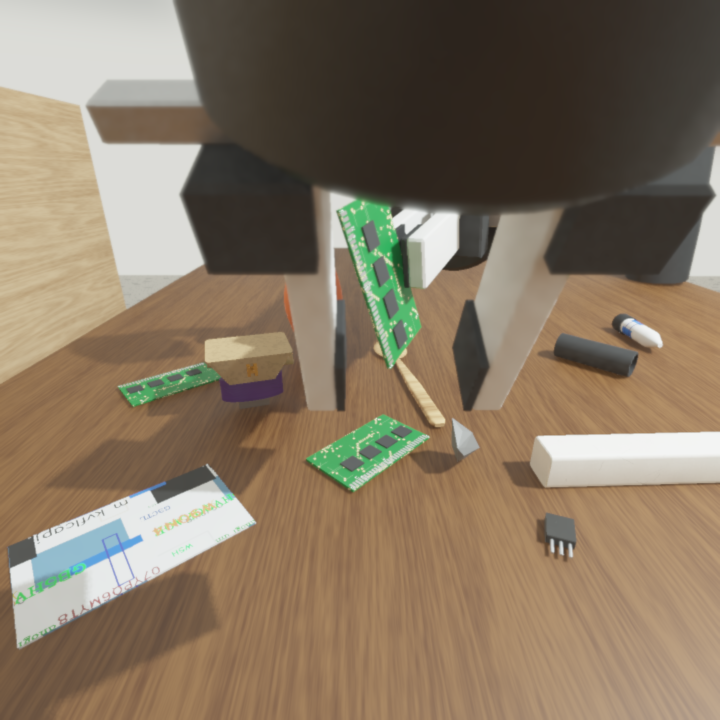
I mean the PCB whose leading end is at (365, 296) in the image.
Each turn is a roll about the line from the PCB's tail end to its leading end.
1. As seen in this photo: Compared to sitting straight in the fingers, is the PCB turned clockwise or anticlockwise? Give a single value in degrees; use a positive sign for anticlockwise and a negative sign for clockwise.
12.6
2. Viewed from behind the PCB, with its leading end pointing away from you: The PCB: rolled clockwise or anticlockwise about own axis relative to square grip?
Clockwise
